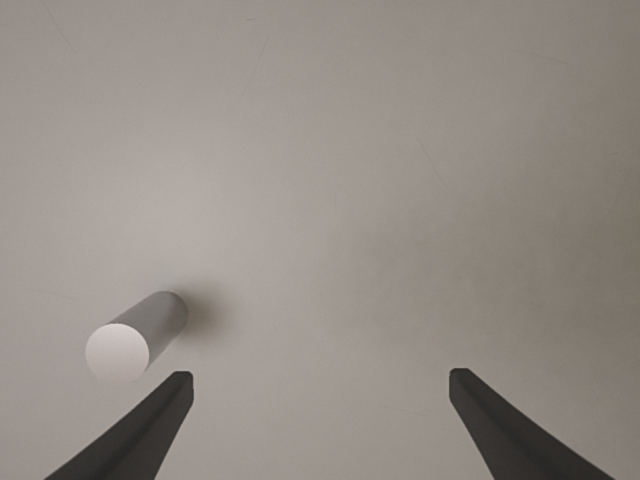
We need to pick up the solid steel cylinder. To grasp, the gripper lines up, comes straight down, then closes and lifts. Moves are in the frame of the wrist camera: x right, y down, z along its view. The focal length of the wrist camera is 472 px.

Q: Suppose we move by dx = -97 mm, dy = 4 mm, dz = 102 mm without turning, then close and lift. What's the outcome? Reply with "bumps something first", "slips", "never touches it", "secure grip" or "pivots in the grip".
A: secure grip

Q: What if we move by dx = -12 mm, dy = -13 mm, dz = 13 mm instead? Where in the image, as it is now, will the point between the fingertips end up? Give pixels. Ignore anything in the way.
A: (286, 338)

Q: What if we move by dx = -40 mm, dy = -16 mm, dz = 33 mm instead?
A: (218, 318)

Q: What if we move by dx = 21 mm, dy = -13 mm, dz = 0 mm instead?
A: (388, 344)

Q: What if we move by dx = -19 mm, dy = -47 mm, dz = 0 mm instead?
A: (263, 239)

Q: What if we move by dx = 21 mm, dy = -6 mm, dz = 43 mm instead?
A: (372, 339)

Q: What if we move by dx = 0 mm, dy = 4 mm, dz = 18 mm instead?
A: (320, 382)

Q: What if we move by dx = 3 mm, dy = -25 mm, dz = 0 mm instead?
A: (331, 307)

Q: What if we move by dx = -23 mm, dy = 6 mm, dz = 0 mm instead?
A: (249, 403)
